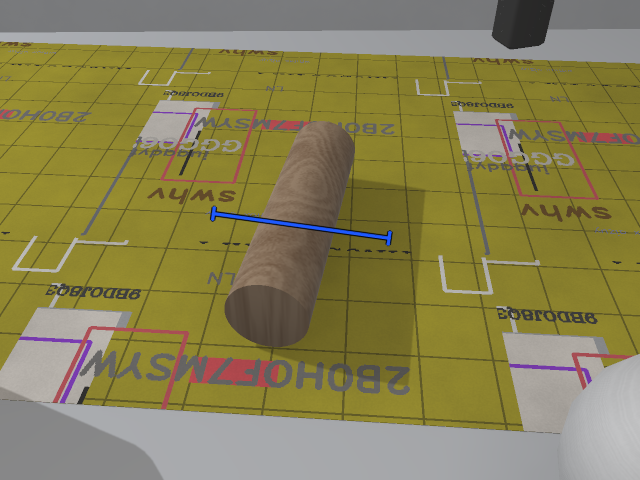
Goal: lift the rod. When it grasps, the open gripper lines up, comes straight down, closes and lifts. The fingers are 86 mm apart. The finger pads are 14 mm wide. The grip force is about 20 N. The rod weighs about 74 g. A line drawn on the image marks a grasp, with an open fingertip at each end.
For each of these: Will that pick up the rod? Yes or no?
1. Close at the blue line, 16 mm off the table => Yes
